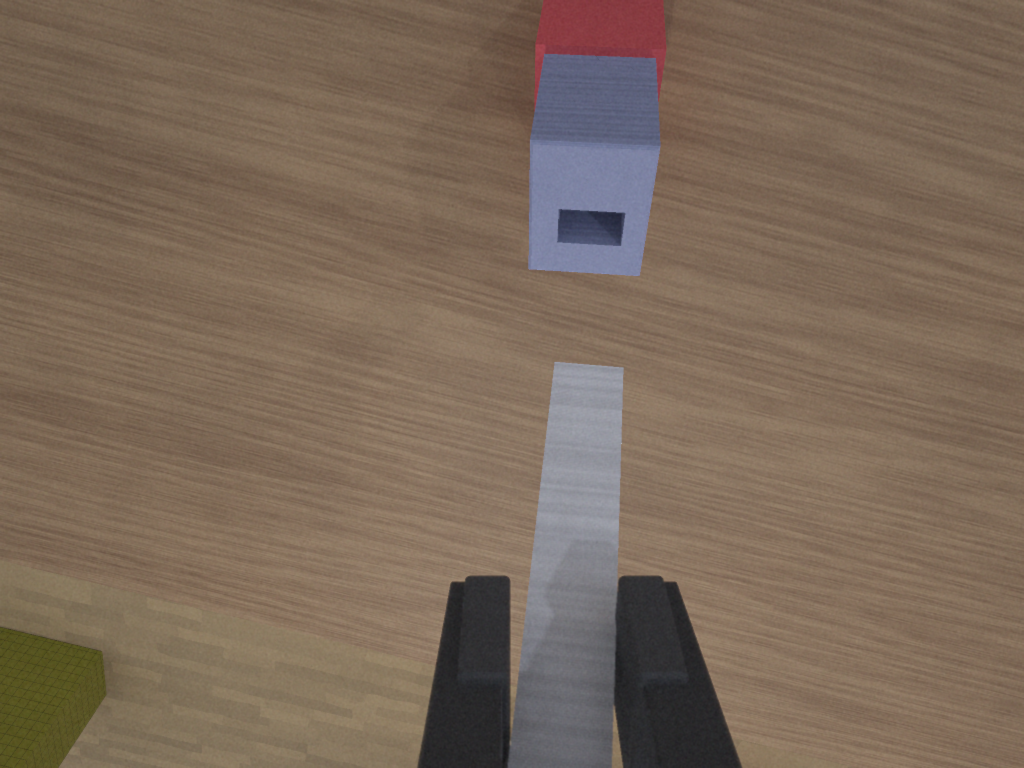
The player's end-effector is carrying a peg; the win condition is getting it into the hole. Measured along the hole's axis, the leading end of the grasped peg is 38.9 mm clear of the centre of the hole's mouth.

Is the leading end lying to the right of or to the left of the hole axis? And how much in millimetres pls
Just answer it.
right, 1 mm
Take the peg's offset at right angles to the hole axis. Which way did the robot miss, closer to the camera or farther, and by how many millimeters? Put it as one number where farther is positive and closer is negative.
+6 mm
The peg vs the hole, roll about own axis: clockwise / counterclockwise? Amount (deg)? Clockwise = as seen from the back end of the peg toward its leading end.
0°
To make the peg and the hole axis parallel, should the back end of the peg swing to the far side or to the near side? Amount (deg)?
far side, 1°
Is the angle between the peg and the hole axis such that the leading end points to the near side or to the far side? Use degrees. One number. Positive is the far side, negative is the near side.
1
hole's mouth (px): [590, 227]
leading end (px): [587, 378]
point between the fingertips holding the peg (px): [561, 626]
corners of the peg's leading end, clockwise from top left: [554, 361], [623, 367], [619, 394], [553, 388]
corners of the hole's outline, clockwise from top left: [558, 209], [625, 212], [621, 246], [557, 242]
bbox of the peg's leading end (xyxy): [553, 361, 623, 394]
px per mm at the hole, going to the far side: 3.7
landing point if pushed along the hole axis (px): [593, 250]
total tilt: 1°
